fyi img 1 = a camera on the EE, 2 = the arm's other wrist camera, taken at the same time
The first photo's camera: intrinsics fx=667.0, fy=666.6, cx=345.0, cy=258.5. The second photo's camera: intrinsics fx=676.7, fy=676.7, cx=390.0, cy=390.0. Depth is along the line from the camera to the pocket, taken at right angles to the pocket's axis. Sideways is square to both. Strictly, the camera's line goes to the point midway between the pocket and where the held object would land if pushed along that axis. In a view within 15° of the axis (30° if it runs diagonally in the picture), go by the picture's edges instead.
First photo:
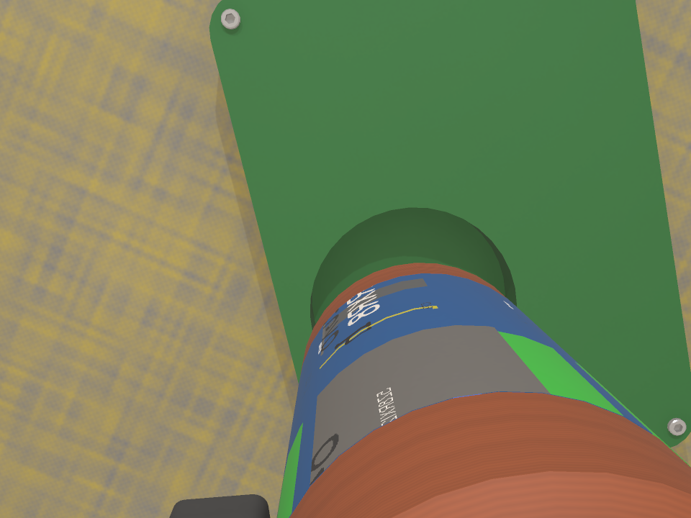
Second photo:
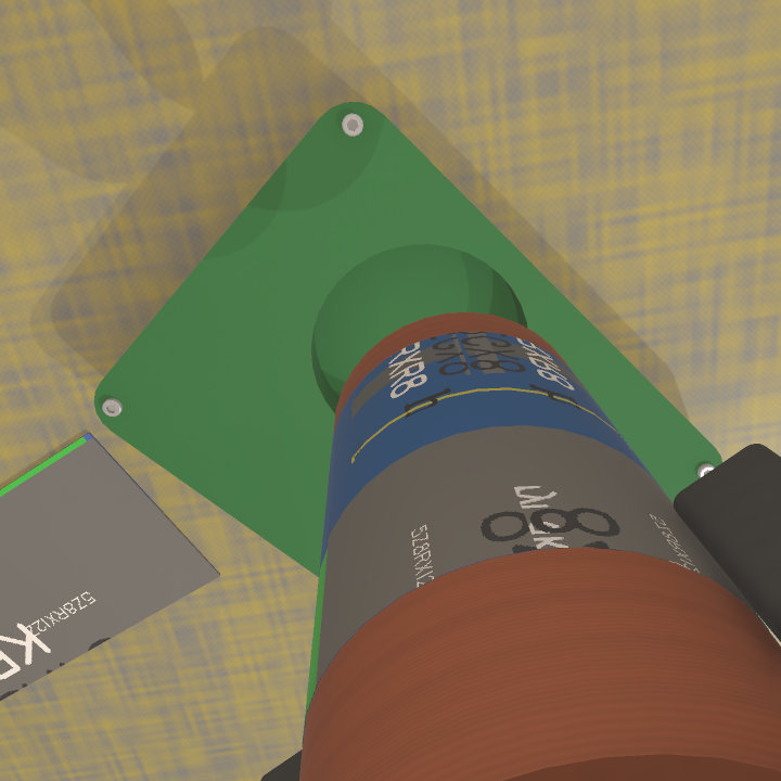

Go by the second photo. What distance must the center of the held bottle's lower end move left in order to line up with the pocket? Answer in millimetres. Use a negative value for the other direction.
+3.2
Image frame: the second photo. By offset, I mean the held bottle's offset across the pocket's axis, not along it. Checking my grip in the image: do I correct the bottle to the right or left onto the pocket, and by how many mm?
Left, 3.2 mm
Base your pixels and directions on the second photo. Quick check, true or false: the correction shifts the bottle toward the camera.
False
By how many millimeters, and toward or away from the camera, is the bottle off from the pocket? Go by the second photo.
1.9 mm toward the camera.
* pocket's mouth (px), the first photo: (413, 310)
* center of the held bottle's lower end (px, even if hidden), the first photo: (418, 374)
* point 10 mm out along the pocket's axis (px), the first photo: (418, 321)
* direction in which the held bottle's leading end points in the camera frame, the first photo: [-0.01, -0.17, 0.99]
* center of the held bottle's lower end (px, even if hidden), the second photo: (456, 426)
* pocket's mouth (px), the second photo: (420, 353)
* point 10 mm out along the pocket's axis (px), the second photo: (424, 370)
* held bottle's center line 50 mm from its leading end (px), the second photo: (520, 655)
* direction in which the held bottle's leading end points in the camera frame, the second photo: [-0.03, -0.40, 0.92]
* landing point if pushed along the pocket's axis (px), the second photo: (432, 342)
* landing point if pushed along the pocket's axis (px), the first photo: (397, 313)
